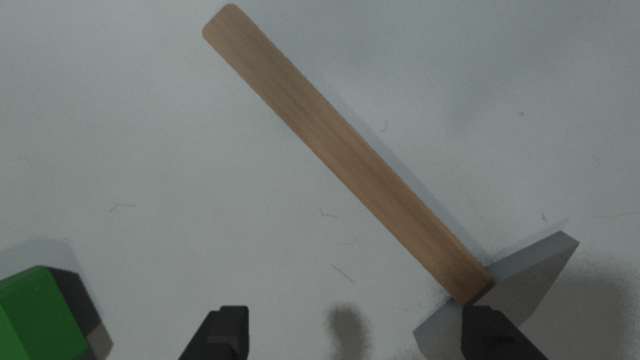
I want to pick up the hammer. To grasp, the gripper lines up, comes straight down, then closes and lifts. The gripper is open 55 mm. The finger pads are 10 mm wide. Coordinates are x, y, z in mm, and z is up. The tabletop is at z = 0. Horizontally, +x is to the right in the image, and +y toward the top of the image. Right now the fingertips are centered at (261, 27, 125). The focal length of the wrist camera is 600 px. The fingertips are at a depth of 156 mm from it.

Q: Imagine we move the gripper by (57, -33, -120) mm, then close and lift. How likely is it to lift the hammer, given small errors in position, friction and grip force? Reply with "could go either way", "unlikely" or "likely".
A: unlikely

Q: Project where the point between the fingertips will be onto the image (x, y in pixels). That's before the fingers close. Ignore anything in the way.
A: (460, 290)

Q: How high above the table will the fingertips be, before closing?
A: 4 mm

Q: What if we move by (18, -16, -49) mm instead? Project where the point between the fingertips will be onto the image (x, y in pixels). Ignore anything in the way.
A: (396, 315)

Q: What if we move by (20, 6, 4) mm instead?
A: (436, 313)

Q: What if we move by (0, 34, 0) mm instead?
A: (356, 202)
